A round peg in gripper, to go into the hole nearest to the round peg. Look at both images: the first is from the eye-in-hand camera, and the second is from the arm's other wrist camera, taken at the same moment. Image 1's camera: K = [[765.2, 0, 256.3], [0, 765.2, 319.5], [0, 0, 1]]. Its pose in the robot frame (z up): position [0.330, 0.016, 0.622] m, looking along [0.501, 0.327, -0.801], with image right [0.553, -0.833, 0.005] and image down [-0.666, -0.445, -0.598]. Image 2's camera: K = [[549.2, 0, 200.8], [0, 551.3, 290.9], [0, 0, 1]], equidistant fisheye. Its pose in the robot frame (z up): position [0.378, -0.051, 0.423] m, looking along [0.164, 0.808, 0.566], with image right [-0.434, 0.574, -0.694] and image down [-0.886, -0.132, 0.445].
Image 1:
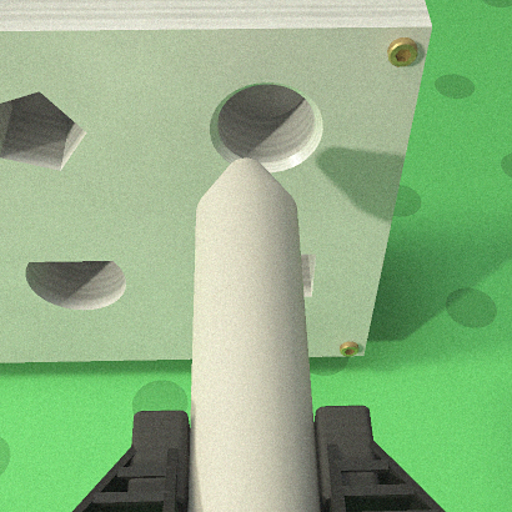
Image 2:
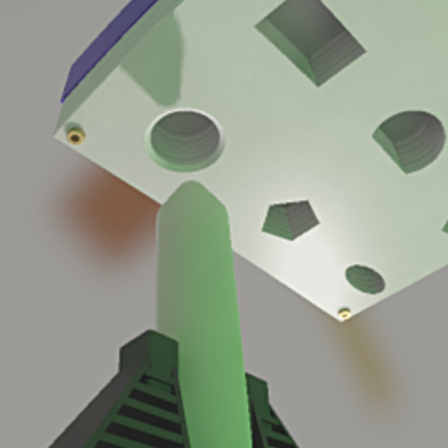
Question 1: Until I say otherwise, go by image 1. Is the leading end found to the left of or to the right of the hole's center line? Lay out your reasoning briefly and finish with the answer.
Leading end at (245, 172), hole at (266, 130)
Gap along the axis ≈ 17.4 mm
Pushed straight in, it lands at (244, 121)
Its miss has a component of 21.5 px left
Scale that way ≈ 4.27 px/mm
Offset = 21.5 / 4.27 = 5.0 mm
=> Left
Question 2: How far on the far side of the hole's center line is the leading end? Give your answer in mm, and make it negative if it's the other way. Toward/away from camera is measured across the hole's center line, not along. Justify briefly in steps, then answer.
Image 1: leading end at (245, 172), hole at (266, 130)
Image 2: leading end at (191, 190), hole at (185, 142)
Let g be the gap along the axis, d the offset away from image 1's camera, and s the offset to the right in image 1
s ≈ -5.0 mm
In image 1 it looks 8.6 mm out along the axis: 0.63 g + 0.77 d + 0.02 s = 8.6
In image 2 it looks 15.1 mm out along the axis: 0.61 g - 0.6 d - 0.52 s = 15.1
Solving: g = 17.5 mm, d = -3.0 mm
=> -3.0
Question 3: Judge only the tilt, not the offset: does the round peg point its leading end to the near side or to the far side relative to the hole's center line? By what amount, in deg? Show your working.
If it were straight, the round peg would be seen about 42° from end-on
It's seen about 44° from end-on
Its tail end leans 44 - 42 = 2° to the far side, so its leading end points to the near side
=> Near side, 2°
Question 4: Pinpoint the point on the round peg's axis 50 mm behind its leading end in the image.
(250, 366)
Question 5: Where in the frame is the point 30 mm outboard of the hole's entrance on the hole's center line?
(271, 222)
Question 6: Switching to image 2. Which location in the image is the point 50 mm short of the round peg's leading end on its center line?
(197, 324)
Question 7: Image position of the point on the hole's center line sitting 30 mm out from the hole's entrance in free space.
(185, 205)
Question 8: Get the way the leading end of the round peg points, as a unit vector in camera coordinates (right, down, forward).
[-0.04, -0.79, 0.61]
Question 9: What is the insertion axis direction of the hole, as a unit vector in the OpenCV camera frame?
[-0.03, -0.80, 0.60]
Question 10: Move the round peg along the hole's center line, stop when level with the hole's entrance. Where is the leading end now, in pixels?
(190, 155)
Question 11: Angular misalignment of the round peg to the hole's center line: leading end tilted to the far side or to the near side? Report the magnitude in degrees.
Far side, 1°
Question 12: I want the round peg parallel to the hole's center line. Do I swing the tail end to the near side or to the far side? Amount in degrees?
Far side, 1°
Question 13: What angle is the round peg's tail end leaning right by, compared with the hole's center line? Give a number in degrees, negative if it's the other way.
1
